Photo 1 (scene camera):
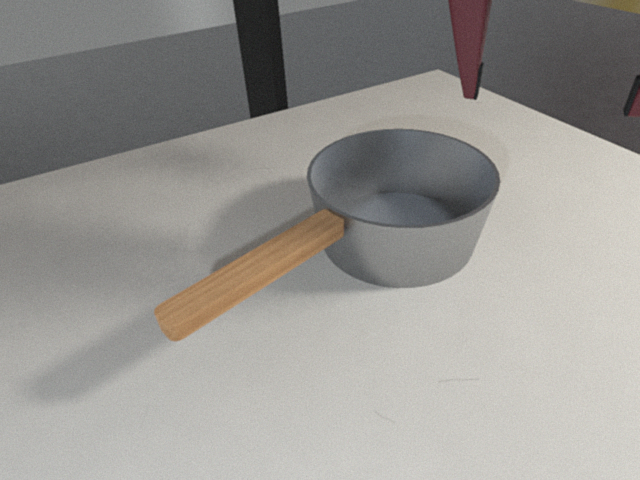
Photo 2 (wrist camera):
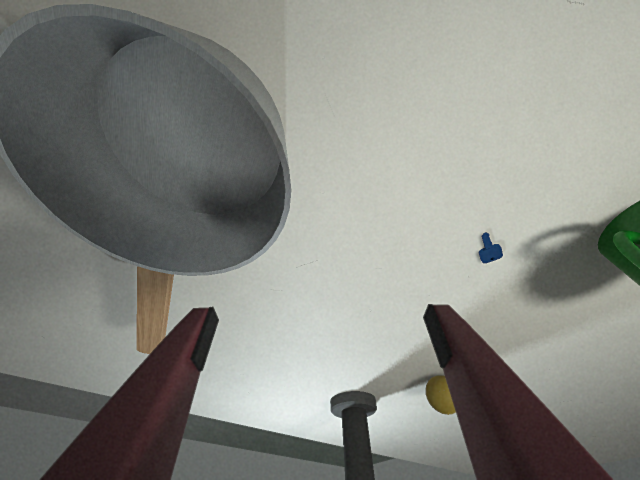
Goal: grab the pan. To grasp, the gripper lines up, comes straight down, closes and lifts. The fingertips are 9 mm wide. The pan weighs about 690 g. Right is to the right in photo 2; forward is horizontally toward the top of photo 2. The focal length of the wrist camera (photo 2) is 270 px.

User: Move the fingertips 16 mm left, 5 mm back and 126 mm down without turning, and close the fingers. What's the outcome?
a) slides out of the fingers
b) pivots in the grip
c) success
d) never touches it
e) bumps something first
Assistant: b
